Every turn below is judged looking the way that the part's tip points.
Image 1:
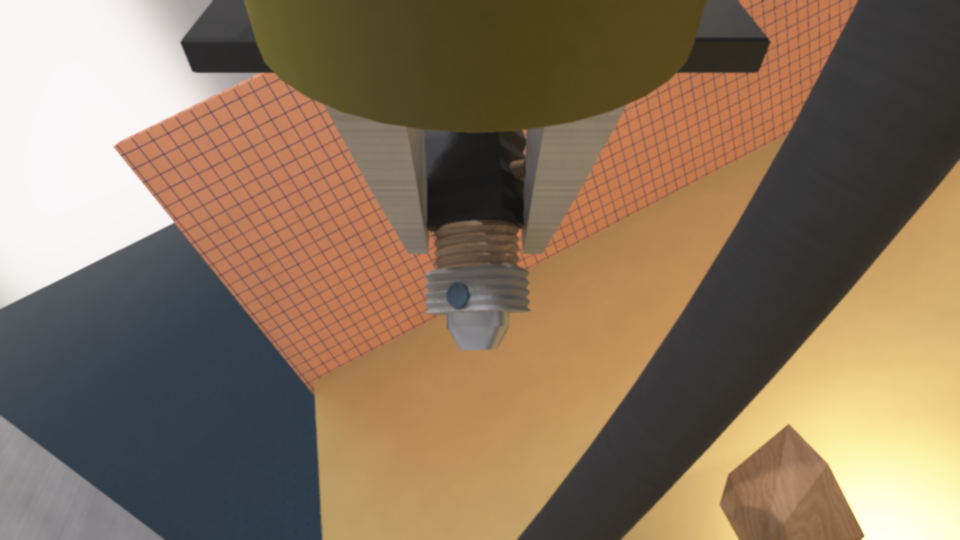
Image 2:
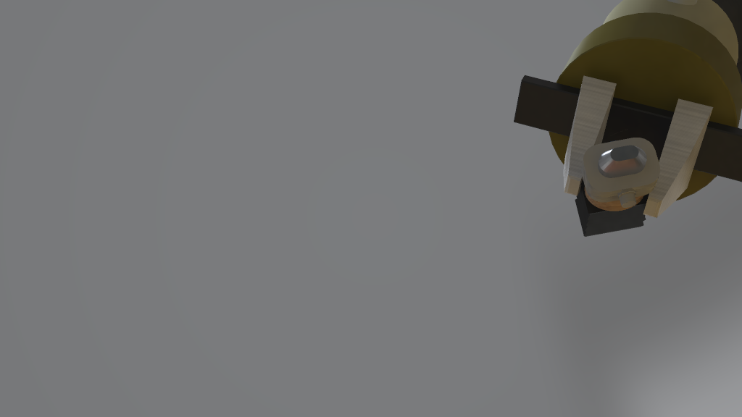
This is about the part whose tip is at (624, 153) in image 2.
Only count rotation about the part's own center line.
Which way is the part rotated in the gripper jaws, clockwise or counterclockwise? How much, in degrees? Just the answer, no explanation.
clockwise, 29.2°
